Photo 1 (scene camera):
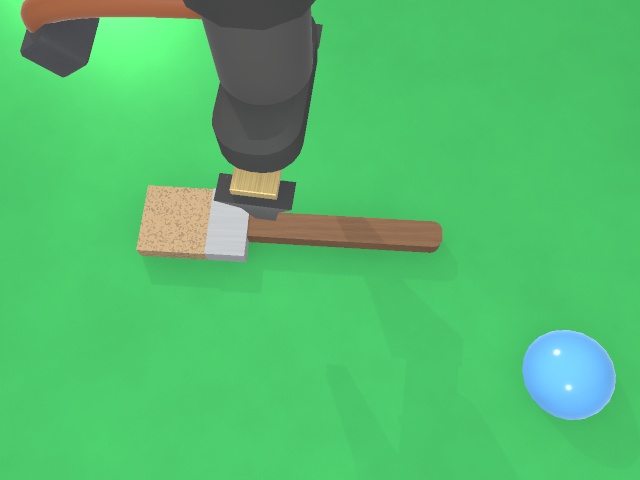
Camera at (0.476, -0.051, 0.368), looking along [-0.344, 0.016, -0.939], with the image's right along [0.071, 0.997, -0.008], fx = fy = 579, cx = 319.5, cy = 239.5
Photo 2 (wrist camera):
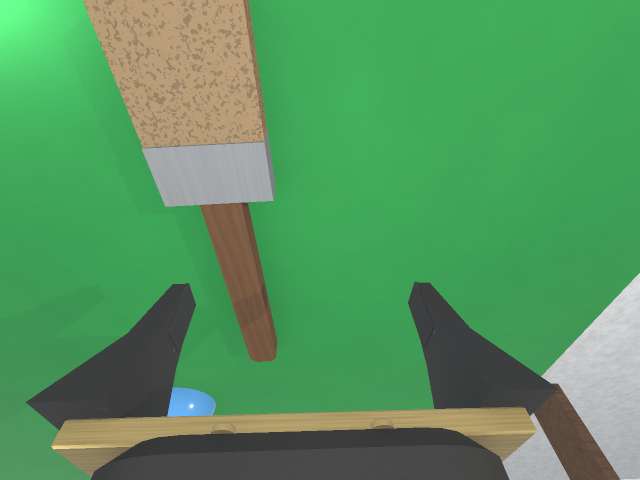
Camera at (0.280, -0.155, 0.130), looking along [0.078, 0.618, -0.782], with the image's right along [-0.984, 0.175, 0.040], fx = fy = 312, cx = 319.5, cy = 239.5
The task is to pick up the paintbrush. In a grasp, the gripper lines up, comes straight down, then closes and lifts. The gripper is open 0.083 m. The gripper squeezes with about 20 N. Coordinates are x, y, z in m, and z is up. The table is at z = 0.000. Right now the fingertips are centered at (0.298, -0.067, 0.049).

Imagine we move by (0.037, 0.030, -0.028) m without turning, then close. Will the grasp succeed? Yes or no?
No

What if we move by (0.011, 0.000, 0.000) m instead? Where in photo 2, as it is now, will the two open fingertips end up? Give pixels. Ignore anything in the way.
(166, 297) and (382, 295)
